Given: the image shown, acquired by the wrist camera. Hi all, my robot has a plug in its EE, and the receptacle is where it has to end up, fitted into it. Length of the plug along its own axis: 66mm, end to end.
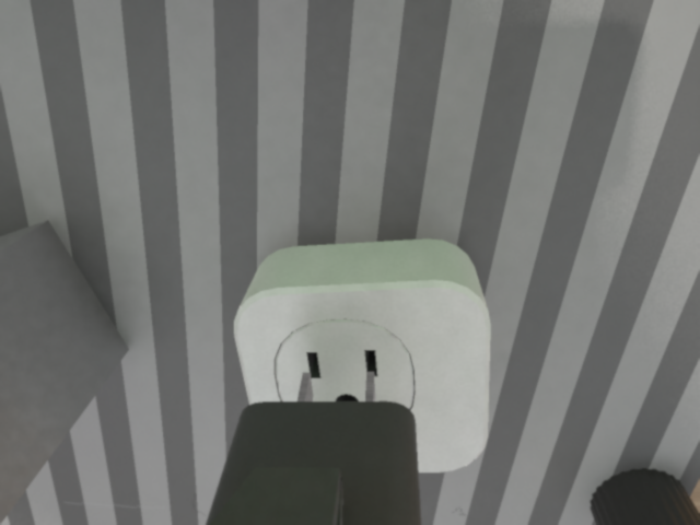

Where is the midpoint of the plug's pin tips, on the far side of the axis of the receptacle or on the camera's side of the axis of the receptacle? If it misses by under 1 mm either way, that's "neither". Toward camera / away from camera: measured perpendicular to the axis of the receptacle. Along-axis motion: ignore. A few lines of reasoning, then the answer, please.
Tip at (341, 401), receptacle at (344, 383)
Gap along the axis ≈ 9.4 mm
Pushed straight in, it lands at (344, 372)
Its miss has a component of 10.2 px towards the camera
Scale that way ≈ 3.58 px/mm
Offset = 10.2 / 3.58 = 2.8 mm
So: camera's side

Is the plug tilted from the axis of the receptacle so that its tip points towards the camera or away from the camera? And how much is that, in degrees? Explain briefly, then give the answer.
If it were straight, the plug would be seen about 41° from end-on
It's seen about 45° from end-on
Its rear end leans 45 - 41 = 4° away from the camera, so its tip points towards the camera
So: towards, 4 degrees

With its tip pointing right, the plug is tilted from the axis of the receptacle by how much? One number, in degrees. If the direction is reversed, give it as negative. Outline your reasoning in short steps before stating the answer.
Tip at (341, 401)
10 mm back along its center line: (337, 439)
If it were straight, that would be at (337, 437)
The difference has a component of 0.6 px right
At about 5.28 px/mm, that's 0.6 / 5.28 = 0.1 mm
Its rear end leans asin(0.1 / 10) = 1° that way, so its tip points left
So: -1

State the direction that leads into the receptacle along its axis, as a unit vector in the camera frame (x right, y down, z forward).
[0.07, -0.44, 0.89]

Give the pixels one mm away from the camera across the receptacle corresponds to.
3.5

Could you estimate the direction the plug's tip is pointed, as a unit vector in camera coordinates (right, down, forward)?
[0.06, -0.50, 0.86]

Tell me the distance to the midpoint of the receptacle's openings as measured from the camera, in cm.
12.3 cm

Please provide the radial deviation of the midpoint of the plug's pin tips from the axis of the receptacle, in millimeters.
2.9 mm
